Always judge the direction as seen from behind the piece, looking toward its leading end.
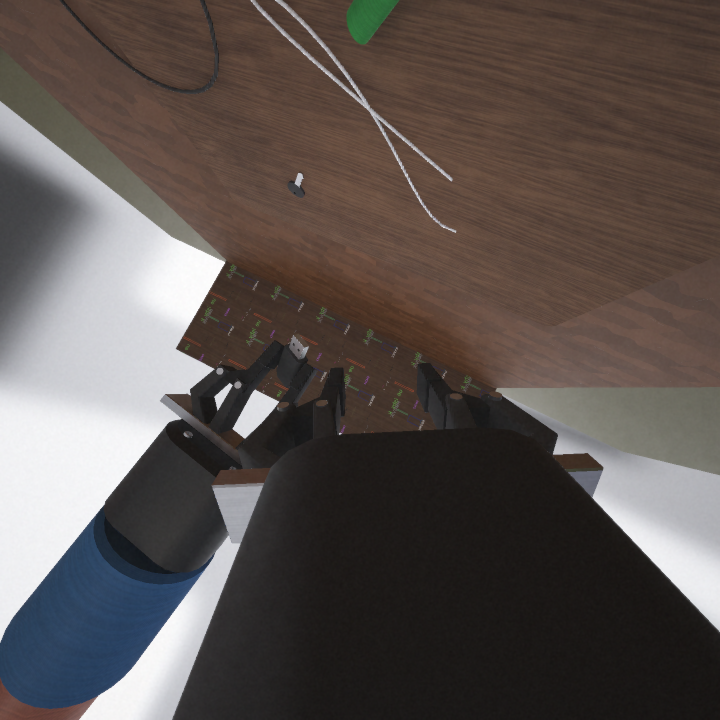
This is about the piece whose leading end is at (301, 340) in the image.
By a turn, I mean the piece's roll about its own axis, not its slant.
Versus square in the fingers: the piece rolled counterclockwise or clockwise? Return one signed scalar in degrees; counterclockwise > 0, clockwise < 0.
17

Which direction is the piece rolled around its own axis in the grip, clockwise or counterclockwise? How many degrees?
Counterclockwise, 17°
